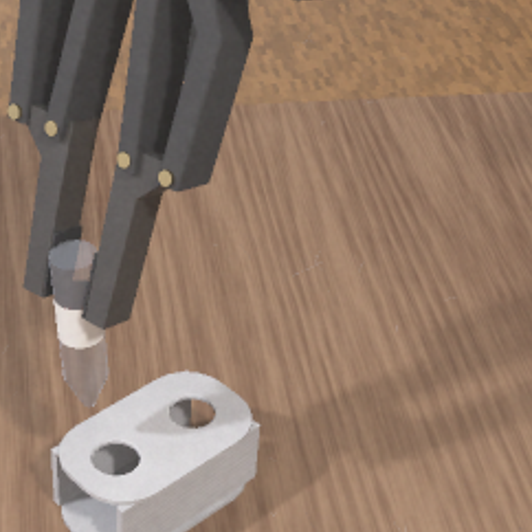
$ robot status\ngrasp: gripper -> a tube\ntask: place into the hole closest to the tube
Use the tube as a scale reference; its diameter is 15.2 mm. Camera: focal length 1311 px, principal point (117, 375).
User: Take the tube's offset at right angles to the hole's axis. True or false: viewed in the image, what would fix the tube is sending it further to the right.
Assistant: True
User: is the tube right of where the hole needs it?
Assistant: no
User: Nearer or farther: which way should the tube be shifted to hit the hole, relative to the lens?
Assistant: Nearer
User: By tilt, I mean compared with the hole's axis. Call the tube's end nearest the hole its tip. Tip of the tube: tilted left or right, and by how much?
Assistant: Right by 3.2°
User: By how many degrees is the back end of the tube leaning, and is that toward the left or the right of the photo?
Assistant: 3.2°, toward the left.
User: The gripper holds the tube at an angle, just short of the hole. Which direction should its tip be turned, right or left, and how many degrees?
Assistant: Left, 3.2 degrees
